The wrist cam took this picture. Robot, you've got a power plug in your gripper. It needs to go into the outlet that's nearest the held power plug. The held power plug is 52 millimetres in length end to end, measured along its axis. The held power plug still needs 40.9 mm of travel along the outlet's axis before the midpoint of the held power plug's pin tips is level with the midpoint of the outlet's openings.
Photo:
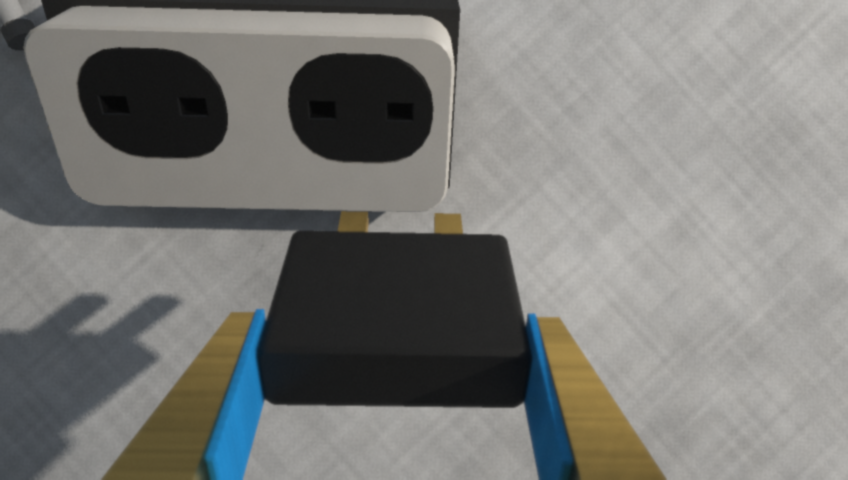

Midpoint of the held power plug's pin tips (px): [401, 218]
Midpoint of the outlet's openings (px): [360, 111]
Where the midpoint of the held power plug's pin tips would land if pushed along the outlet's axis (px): [404, 144]
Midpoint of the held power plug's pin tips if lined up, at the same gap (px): [347, 180]
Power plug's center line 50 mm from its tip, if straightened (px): [395, 372]

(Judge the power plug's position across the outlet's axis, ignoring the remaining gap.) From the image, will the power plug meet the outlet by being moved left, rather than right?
Yes

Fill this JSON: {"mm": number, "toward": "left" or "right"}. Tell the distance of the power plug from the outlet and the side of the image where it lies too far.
{"mm": 13.4, "toward": "right"}

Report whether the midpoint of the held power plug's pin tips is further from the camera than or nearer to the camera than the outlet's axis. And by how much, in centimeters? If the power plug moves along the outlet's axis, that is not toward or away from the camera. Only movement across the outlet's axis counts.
Further, 0.85 cm

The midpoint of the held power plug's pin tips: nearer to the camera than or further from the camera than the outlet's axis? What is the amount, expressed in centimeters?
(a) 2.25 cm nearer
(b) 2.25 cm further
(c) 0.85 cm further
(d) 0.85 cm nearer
c

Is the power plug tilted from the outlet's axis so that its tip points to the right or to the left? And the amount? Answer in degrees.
0°
